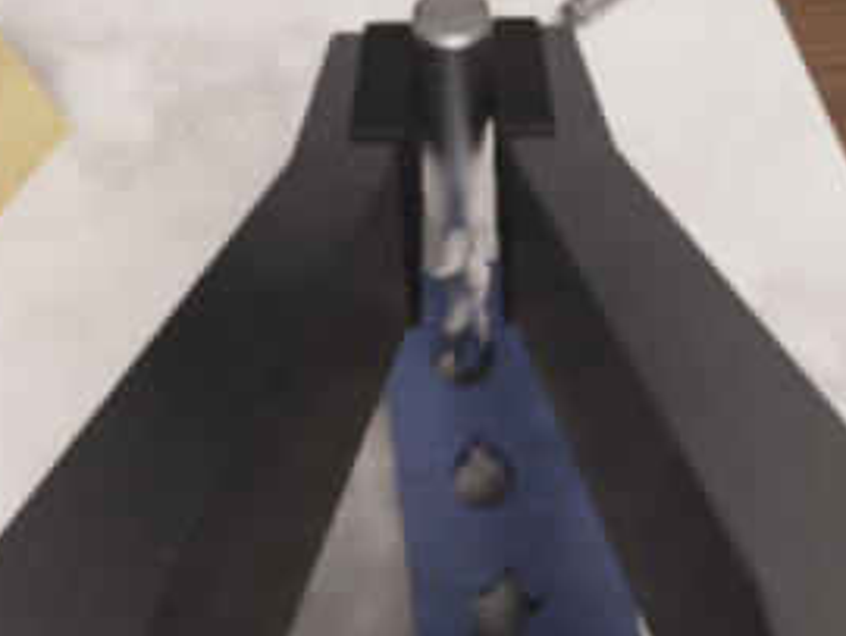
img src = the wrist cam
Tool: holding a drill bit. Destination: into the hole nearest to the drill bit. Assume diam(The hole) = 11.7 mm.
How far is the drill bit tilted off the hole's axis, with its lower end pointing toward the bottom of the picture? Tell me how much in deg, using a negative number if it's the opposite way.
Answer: 8
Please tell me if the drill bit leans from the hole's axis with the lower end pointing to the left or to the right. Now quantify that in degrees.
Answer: 1 degree left
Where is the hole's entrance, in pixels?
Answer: (462, 354)
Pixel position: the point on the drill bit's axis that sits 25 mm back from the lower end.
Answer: (460, 292)
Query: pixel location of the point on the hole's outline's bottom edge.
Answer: (463, 387)
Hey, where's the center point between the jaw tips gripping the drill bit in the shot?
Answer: (455, 110)
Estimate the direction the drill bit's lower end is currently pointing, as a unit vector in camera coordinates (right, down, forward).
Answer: [0.02, 0.59, 0.81]
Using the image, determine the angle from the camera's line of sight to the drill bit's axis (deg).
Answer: 22
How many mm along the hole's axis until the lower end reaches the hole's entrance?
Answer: Can't tell exactly from nearly end-on: roughly 0 to 14 mm. A side view would help.
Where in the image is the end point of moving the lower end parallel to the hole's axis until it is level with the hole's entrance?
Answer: (462, 354)
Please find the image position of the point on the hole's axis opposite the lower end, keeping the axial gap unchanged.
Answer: (462, 350)
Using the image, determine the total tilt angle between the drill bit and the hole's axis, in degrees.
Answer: 8
